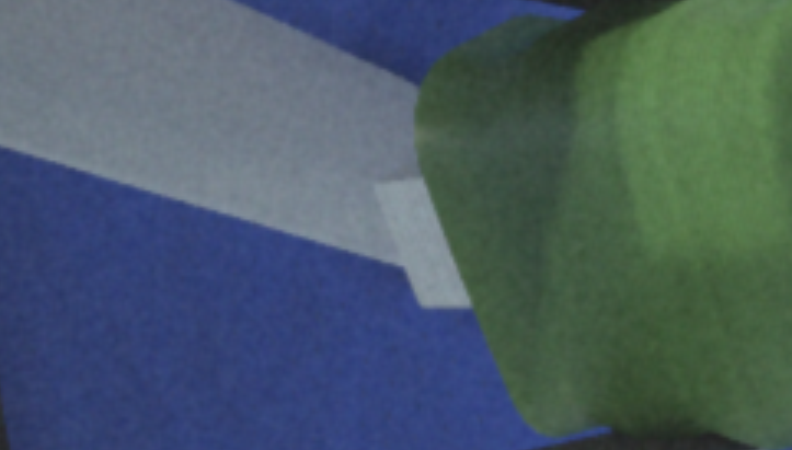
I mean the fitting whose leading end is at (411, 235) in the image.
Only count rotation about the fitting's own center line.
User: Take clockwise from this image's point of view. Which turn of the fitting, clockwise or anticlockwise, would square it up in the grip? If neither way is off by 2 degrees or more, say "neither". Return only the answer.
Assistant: Clockwise
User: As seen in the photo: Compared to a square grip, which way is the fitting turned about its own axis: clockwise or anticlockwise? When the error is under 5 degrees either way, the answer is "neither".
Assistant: Anticlockwise
